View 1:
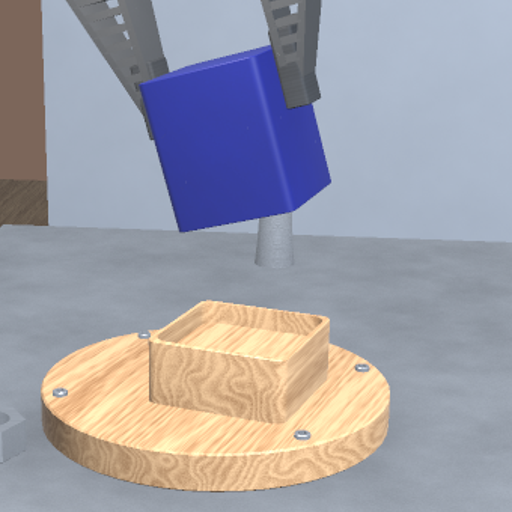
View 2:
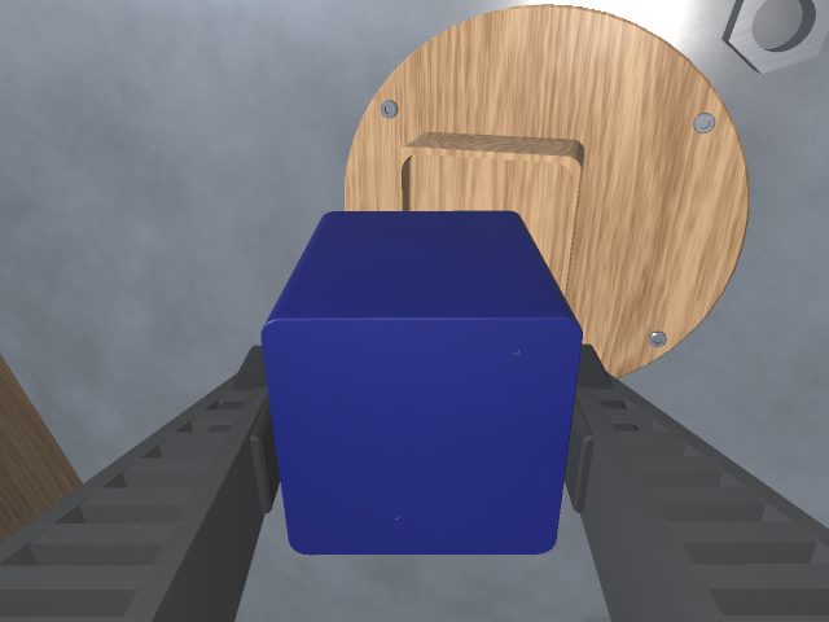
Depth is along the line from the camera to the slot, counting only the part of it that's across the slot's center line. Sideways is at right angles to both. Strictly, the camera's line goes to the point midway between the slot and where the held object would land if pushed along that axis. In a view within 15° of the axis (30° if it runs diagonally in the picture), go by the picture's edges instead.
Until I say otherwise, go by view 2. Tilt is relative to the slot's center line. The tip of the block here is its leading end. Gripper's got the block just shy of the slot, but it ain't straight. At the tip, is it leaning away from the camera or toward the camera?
Away
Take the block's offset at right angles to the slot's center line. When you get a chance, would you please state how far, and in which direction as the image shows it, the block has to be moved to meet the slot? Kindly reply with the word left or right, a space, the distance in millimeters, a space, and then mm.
right 6 mm
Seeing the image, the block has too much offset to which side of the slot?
The left
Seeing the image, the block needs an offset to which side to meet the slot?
The right
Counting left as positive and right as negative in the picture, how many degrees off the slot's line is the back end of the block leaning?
-13°
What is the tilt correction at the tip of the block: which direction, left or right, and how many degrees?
Right, 13°
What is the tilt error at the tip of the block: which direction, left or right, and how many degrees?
Left, 13°
